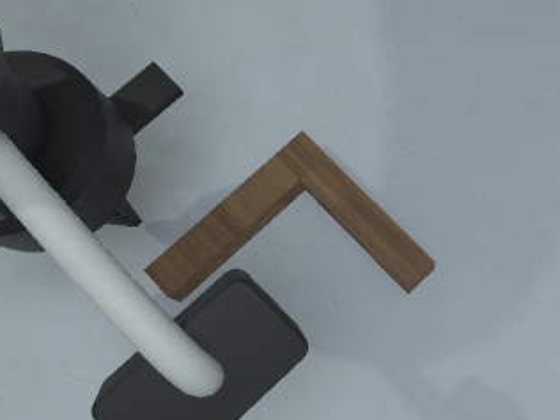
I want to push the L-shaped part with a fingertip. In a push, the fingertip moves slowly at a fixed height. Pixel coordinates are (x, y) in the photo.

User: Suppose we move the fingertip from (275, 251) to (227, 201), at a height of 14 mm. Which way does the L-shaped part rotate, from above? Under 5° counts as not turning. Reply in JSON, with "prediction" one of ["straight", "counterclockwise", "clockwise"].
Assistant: {"prediction": "clockwise"}
